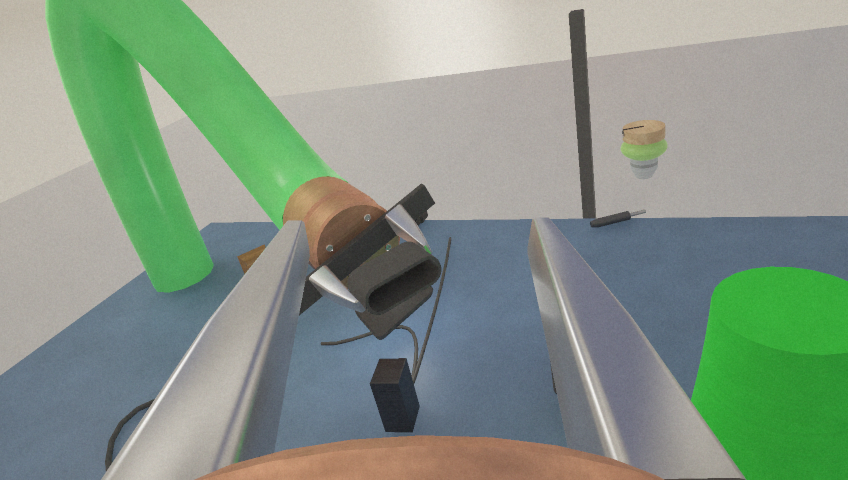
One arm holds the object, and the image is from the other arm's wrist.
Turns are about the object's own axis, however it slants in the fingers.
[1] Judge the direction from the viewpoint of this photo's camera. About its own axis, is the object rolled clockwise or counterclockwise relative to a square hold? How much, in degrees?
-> clockwise, 12 degrees
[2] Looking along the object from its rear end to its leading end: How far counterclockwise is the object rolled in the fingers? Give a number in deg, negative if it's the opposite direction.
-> 12
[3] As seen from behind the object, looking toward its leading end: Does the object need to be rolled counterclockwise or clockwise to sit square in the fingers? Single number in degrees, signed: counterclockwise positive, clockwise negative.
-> -12
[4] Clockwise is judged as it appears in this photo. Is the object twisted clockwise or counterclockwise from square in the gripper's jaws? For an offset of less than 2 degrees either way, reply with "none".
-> clockwise
